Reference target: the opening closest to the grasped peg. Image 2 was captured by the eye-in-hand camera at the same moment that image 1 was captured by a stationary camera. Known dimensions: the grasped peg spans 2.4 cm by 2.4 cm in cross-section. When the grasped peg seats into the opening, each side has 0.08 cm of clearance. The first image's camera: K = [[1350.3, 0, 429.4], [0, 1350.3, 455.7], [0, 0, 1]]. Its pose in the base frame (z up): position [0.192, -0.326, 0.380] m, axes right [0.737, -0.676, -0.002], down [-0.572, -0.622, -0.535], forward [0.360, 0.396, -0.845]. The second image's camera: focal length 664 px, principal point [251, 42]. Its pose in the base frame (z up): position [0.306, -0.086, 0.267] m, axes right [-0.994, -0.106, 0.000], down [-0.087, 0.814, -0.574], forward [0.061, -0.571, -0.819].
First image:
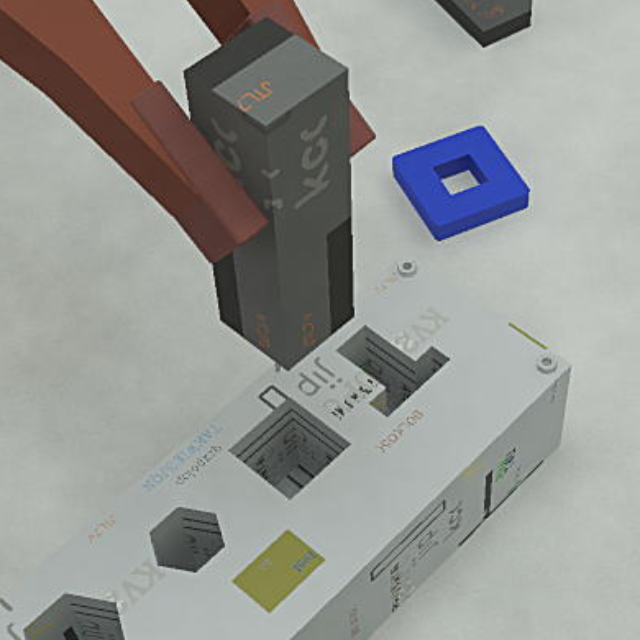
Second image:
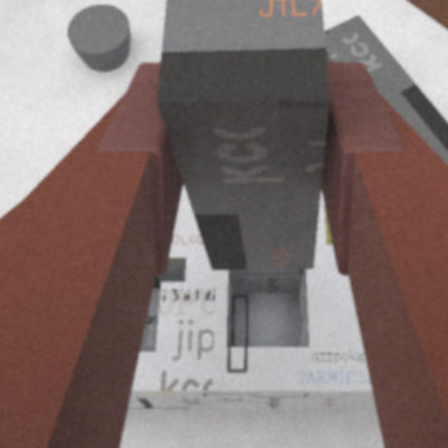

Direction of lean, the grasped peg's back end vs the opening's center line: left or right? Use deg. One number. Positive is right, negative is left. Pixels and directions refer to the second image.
-3

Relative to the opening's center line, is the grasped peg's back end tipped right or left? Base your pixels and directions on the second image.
Left

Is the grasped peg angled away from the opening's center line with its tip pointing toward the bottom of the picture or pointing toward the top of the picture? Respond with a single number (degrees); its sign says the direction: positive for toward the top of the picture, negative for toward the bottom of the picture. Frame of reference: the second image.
0

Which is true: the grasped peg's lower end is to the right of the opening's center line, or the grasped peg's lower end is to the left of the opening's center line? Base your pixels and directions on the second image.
Left

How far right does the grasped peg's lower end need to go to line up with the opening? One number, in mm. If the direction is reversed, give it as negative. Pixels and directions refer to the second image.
2

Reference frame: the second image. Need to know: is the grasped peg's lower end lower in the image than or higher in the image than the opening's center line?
Higher

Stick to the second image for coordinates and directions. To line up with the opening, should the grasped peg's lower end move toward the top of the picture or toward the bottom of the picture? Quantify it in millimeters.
Down, 5 mm
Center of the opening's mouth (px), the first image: [289, 447]
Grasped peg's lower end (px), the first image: [287, 318]
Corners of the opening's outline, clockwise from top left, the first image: [227, 450], [289, 396], [351, 444], [290, 500]
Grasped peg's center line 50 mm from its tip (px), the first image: [275, 174]
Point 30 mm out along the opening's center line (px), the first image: [280, 388]
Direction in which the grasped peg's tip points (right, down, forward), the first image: [-0.03, 0.56, 0.83]
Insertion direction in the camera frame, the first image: [0.00, 0.54, 0.84]
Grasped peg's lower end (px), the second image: [262, 220]
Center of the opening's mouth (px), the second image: [267, 303]
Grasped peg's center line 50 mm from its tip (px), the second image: [252, 124]
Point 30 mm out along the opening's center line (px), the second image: [269, 276]
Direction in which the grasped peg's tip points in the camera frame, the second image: [0.05, 0.57, 0.82]
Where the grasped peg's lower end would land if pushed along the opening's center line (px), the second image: [259, 288]
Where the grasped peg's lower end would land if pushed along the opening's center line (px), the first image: [306, 450]
